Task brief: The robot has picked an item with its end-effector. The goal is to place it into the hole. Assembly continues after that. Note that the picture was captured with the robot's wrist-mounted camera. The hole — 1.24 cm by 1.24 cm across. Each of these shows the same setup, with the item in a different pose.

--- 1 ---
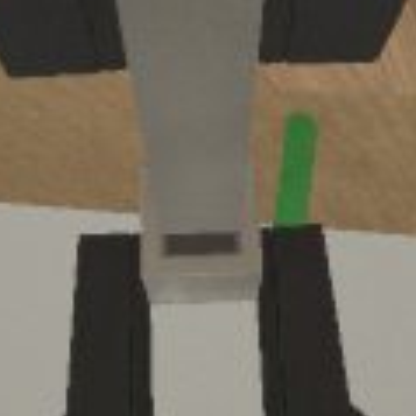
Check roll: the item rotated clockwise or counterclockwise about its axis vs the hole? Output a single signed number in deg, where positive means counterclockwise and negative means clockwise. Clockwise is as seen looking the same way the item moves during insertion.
0.0
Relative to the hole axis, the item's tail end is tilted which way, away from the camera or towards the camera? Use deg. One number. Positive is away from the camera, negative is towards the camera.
0.0
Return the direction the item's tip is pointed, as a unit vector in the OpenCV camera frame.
[0.03, 0.34, 0.94]

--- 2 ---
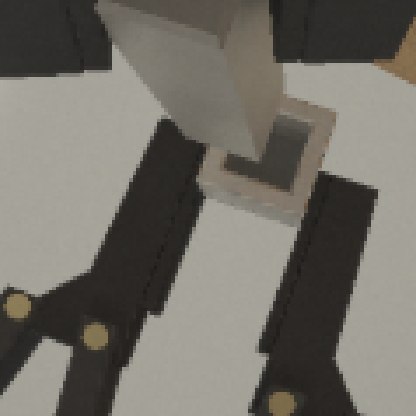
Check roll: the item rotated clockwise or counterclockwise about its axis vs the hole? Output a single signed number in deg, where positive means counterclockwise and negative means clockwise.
-0.2
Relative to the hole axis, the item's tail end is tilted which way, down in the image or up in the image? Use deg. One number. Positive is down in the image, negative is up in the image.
2.3
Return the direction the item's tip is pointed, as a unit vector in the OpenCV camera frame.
[0.12, 0.12, 0.98]
